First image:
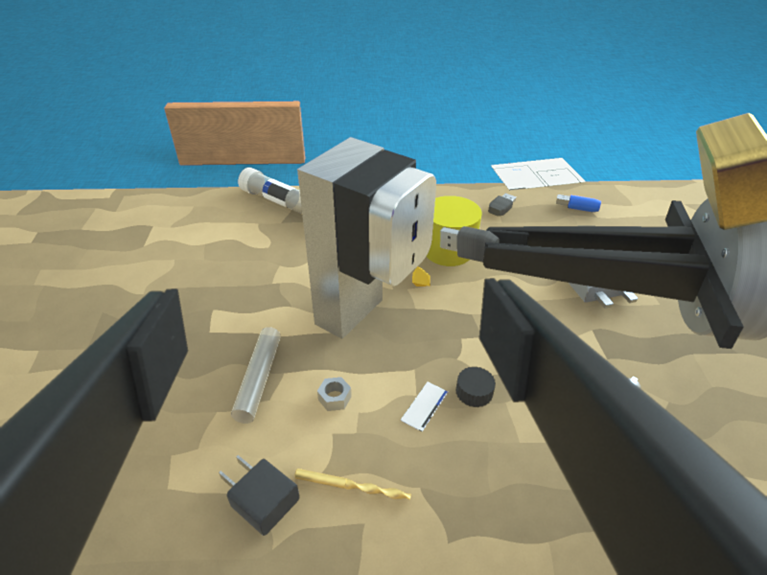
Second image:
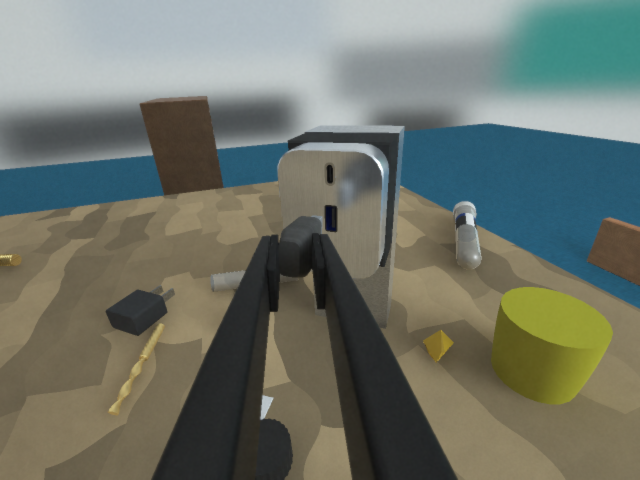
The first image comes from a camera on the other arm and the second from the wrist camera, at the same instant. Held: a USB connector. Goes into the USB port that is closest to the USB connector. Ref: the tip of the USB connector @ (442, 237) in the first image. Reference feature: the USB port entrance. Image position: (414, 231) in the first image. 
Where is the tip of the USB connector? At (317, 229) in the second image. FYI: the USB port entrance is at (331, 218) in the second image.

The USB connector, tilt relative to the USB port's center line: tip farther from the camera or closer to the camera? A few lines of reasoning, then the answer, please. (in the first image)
If it were straight, the USB connector would be seen about 69° from end-on
It's seen about 67° from end-on
Its rear end leans 69 - 67 = 2° closer to the camera, so its tip points farther from the camera
Final answer: farther
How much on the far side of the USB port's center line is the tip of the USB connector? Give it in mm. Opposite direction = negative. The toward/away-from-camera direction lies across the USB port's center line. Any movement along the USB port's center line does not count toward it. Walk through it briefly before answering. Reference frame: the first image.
The first image: tip at (442, 237), USB port at (414, 231)
The second image: tip at (317, 229), USB port at (331, 218)
Let g be the gap along the axis, d the offset away from the first image's camera, and s the offset downward in the first image
s ≈ -2.3 mm
In the first image it looks 16.7 mm out along the axis: 0.91 g + 0.41 d = 16.7
In the second image it looks -1.9 mm across the axis (right is positive): 1.0 d - 0.05 s = -1.9
Solving: g = 19.3 mm, d = -2.0 mm
Final answer: -2.0
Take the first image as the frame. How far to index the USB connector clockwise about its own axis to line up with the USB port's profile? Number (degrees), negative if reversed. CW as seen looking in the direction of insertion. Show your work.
Across its tip, its midline runs from (441, 228) to (442, 246)
Matched to the USB port, that would run from (441, 229) to (442, 246)
So it's rolled about 2° clockwise
Final answer: -2
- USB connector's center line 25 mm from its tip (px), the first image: (481, 245)
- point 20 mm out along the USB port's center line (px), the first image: (442, 242)
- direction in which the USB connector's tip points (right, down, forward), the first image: [-0.85, -0.24, 0.47]
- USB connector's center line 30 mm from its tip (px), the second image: (293, 255)
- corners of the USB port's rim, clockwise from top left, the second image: (325, 206), (335, 206), (336, 231), (326, 230)
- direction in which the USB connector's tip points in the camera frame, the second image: [0.26, -0.32, 0.91]
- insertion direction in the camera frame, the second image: [0.32, -0.44, 0.84]
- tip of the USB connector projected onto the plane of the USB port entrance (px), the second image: (330, 212)
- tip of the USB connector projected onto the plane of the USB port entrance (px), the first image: (414, 227)
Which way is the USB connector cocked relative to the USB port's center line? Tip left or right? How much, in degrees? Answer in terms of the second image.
left, 4°
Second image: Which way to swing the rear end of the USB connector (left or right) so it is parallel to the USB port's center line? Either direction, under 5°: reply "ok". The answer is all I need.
ok
